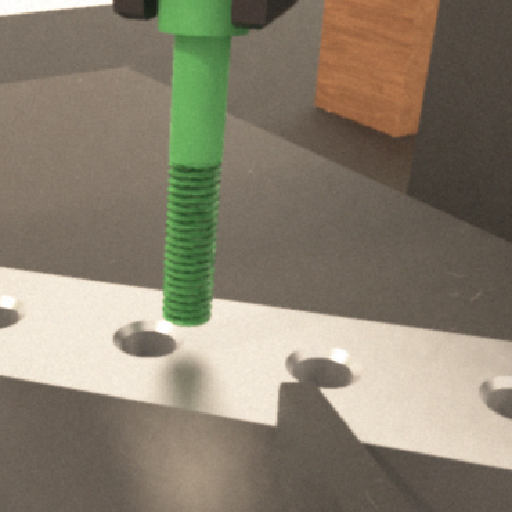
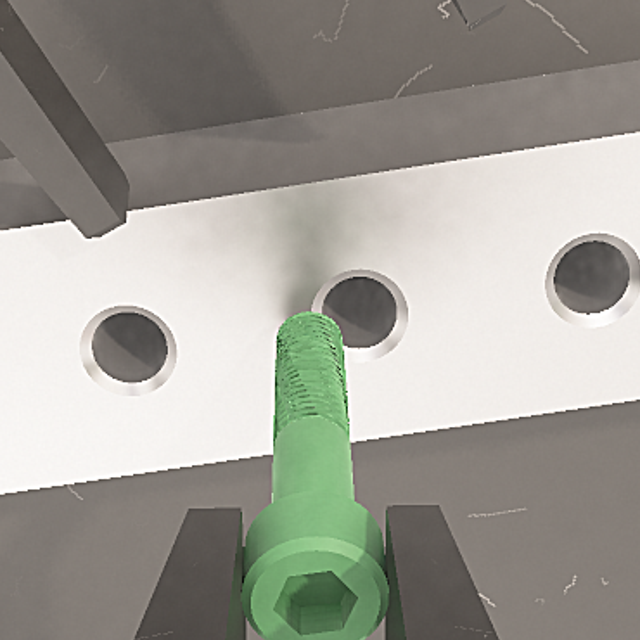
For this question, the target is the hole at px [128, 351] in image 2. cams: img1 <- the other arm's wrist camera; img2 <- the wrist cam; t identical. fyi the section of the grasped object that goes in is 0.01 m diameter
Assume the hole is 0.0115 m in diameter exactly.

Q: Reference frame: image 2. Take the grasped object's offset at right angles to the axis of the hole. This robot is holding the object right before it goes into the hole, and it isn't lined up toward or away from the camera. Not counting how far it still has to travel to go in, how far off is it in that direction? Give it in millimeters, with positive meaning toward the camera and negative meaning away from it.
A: +9.3 mm
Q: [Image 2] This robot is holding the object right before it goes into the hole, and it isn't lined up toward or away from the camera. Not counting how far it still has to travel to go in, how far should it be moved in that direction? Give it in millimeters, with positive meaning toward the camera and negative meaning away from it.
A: -9.3 mm
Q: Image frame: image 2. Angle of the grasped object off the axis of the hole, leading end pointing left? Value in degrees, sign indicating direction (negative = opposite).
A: 1.6
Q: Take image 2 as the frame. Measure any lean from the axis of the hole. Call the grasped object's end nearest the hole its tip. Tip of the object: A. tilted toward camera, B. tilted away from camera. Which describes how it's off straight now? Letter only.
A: A
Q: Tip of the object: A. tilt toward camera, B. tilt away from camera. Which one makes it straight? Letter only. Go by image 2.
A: B
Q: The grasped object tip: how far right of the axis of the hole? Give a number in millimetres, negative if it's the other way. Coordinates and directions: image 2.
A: 26.1
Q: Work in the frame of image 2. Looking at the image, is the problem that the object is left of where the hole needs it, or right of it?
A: It's right of it.
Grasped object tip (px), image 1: (186, 317)
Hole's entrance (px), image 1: (323, 366)
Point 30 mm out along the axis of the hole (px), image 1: (342, 222)
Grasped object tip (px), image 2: (309, 340)
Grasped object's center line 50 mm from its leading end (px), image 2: (313, 533)
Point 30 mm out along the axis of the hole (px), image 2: (99, 431)
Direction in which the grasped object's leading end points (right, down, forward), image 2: [-0.04, -0.51, 0.86]
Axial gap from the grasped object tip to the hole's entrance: 6.1 mm
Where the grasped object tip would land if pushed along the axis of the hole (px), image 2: (309, 327)
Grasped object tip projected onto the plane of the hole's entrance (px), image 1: (185, 343)
